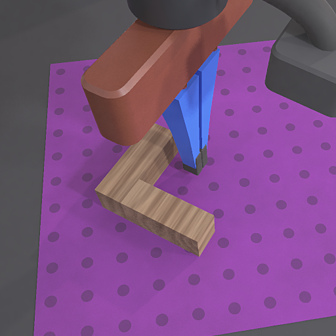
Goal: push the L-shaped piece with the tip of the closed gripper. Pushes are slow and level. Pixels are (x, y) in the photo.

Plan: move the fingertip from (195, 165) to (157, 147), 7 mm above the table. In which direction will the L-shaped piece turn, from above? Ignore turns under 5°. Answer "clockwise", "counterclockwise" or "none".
counterclockwise
